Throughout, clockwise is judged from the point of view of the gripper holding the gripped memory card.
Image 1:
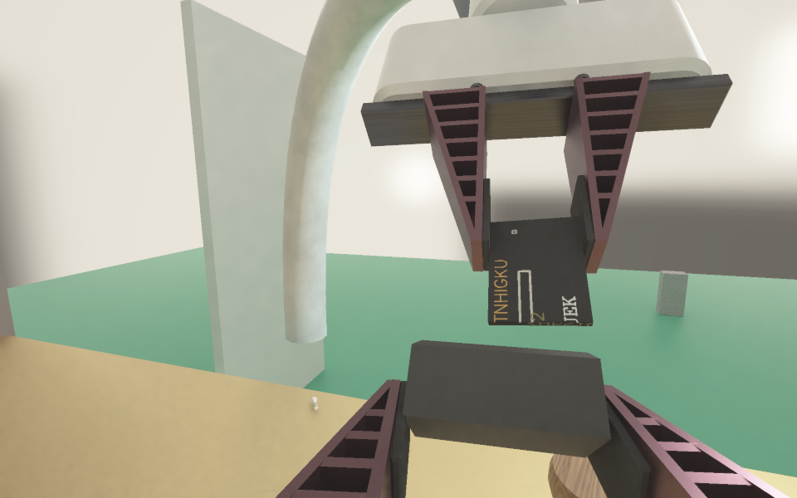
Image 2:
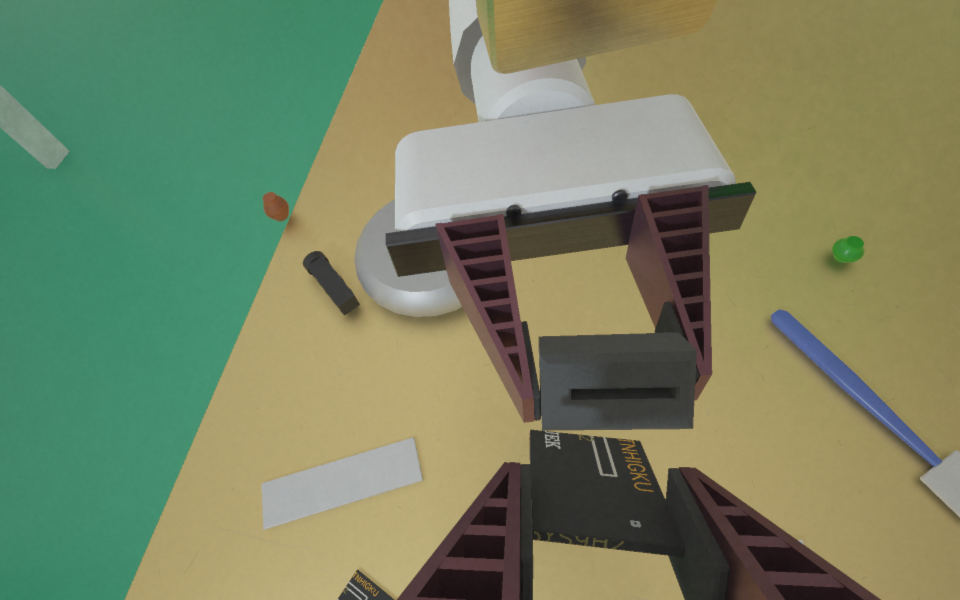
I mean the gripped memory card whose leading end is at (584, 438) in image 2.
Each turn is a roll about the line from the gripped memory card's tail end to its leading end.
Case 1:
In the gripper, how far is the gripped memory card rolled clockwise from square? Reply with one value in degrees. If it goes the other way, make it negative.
5
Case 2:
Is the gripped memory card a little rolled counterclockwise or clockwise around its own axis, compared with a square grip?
clockwise
